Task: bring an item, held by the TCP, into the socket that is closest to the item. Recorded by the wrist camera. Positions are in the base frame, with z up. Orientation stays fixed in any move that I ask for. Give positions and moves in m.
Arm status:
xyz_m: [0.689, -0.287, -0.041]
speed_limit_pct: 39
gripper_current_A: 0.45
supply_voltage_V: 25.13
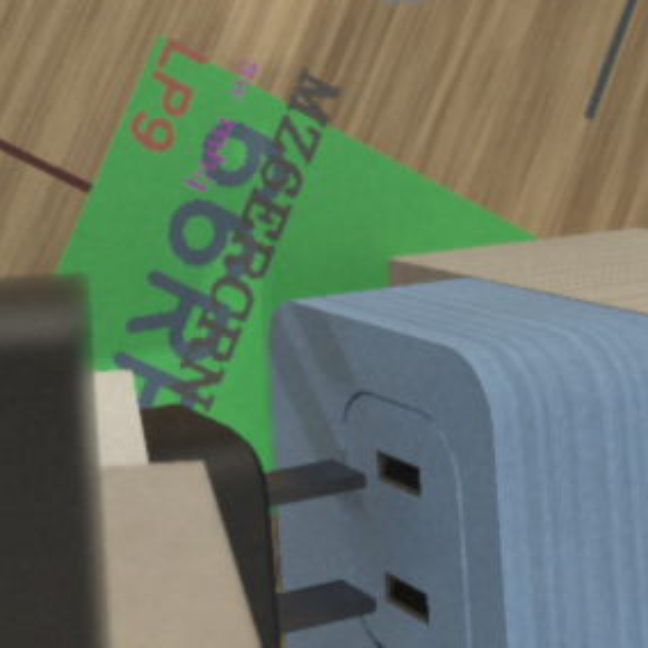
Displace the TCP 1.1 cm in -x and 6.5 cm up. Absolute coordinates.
[0.678, -0.287, 0.024]
